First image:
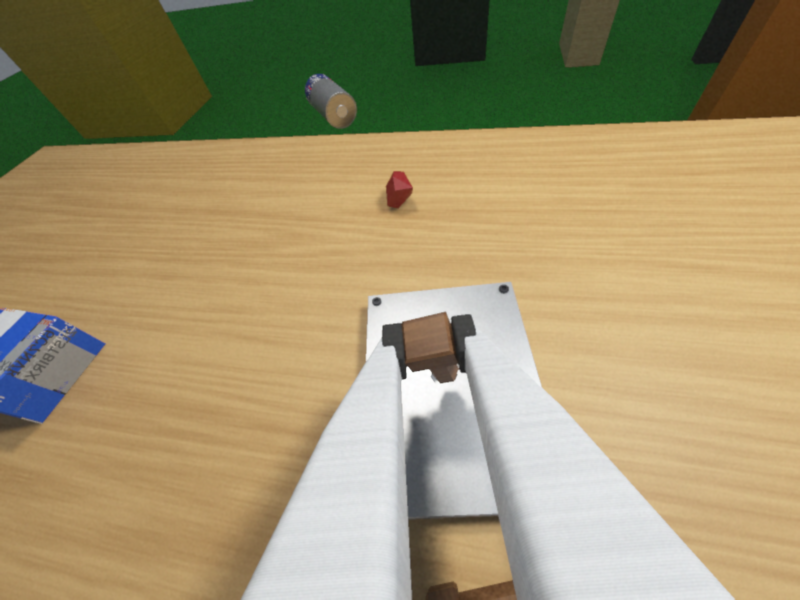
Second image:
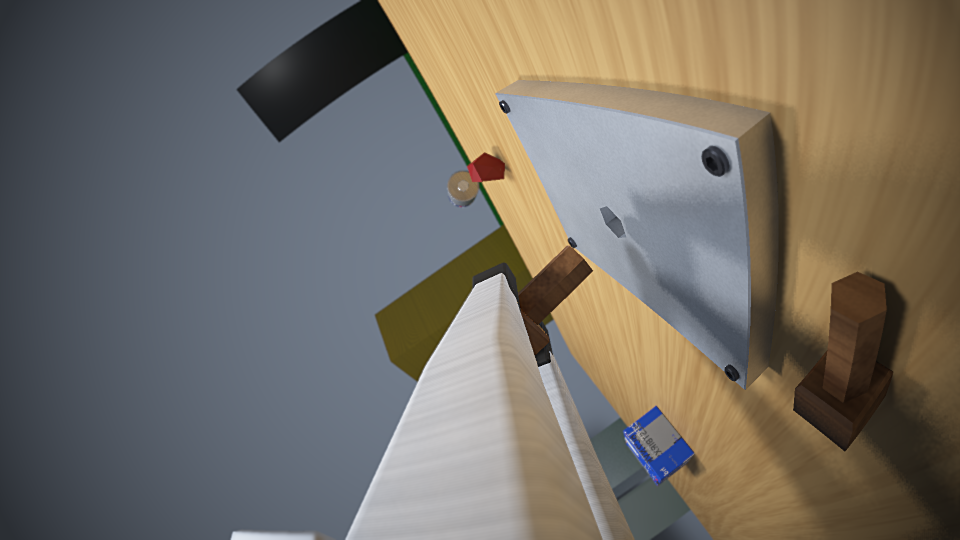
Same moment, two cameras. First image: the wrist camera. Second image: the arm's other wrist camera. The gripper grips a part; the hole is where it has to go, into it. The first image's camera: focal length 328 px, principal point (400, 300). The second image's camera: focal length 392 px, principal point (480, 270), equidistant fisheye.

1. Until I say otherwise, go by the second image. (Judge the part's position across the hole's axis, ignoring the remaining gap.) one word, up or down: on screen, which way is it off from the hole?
down

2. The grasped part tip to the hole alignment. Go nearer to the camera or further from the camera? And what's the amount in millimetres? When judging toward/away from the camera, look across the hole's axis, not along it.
4.3 mm further

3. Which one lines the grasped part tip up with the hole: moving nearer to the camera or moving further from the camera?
further

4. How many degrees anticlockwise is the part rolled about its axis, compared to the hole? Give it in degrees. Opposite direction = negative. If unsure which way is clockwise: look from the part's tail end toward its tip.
2

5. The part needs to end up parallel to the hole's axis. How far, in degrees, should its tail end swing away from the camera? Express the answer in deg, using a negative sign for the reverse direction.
-6

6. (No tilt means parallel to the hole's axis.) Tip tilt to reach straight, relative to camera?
6° away from the camera.

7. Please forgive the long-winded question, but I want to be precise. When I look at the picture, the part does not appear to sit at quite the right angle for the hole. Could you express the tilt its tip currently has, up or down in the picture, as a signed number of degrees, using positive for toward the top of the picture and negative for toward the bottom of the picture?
+9°

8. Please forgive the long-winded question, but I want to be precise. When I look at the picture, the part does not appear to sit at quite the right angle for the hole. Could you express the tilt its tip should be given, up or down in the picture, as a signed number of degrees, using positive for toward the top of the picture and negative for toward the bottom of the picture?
-9°
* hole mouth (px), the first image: (443, 375)
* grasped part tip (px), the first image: (445, 371)
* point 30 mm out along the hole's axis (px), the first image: (442, 347)
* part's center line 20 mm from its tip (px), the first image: (434, 352)
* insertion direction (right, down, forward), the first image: [0.13, 0.57, 0.81]
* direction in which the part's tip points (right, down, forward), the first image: [0.31, 0.53, 0.79]
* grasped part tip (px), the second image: (579, 258)
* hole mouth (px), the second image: (612, 222)
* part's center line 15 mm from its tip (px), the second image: (545, 291)
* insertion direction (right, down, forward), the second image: [0.82, -0.57, 0.02]
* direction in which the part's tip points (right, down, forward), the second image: [0.71, -0.70, -0.07]
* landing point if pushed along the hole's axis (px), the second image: (621, 227)
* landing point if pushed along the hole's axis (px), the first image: (445, 385)
